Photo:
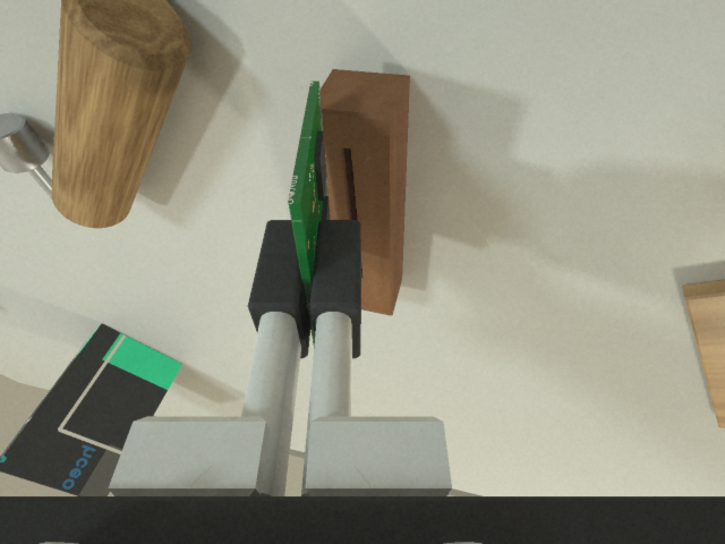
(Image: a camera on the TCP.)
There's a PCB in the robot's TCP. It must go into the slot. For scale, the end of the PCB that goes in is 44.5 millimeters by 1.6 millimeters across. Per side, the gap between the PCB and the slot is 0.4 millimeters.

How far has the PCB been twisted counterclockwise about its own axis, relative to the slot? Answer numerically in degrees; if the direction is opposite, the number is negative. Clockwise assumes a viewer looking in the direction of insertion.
-3

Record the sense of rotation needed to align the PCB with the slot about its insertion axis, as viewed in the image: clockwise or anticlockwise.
anticlockwise

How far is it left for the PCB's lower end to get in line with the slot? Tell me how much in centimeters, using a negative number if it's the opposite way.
-1.0

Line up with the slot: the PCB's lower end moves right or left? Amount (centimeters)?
Right, 1.0 cm

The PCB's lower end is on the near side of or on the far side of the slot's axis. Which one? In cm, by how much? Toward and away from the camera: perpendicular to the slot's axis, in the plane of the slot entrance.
Near side, 1.1 cm

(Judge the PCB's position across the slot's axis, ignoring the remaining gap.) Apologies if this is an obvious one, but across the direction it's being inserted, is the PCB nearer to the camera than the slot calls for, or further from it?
nearer

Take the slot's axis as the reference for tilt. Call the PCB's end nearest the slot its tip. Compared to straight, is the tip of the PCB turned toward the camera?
No

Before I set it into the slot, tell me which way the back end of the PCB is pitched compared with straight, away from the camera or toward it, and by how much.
Toward the camera by 10°

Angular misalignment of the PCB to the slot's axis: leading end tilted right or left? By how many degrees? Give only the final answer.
Left, 13 degrees

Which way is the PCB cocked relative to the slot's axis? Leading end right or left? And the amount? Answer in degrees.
Left, 13 degrees

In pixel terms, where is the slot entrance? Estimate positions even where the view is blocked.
(353, 224)

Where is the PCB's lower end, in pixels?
(324, 182)

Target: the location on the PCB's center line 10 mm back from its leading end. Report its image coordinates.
(321, 211)

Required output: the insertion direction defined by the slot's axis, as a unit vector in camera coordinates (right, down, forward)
[0.27, -0.78, 0.57]

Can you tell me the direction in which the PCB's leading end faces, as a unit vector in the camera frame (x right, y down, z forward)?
[0.00, -0.76, 0.66]

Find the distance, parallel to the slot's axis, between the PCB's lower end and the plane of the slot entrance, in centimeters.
0.2 cm

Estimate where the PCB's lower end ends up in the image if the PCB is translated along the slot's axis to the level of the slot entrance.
(327, 176)

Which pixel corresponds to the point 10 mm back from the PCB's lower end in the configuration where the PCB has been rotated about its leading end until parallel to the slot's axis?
(308, 213)
